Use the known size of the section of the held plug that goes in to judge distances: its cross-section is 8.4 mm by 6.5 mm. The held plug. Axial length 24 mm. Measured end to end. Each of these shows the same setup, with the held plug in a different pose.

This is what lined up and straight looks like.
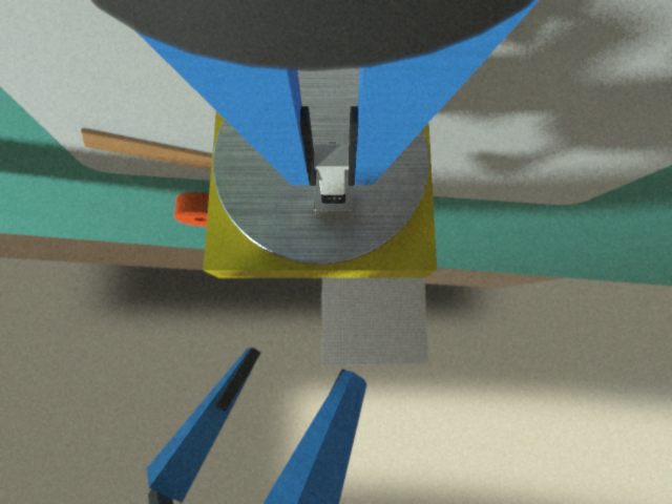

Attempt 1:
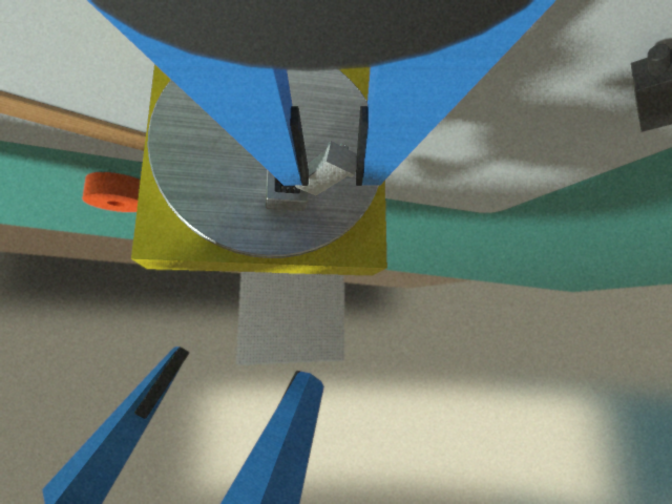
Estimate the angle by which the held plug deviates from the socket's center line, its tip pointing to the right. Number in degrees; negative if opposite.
-19

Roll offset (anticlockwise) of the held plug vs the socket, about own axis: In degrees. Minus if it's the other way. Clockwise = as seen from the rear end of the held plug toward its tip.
-12

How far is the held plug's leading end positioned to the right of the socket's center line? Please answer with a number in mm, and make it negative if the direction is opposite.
7
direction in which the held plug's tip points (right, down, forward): [-0.51, 0.18, 0.84]
